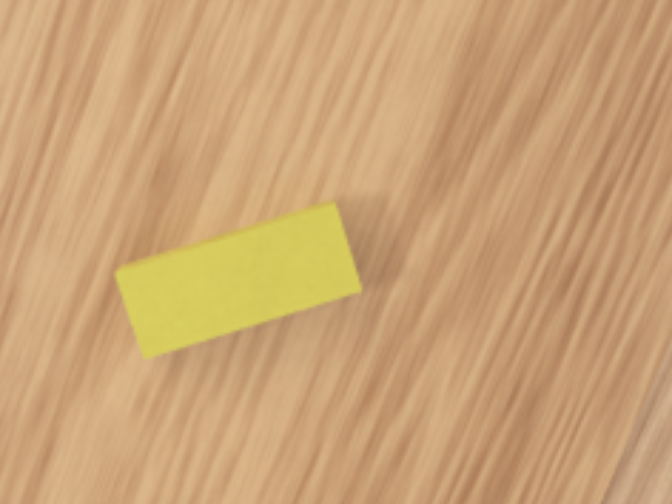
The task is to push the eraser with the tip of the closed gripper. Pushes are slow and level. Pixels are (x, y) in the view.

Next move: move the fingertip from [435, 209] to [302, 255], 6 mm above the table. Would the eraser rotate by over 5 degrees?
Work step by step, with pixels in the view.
In the view, it goes mostly left.
The center of mass is at [239, 278].
The push's line passes through the center of mass.
Pushing left, through the center of mass, slides it with almost no turn.
Answer: No.
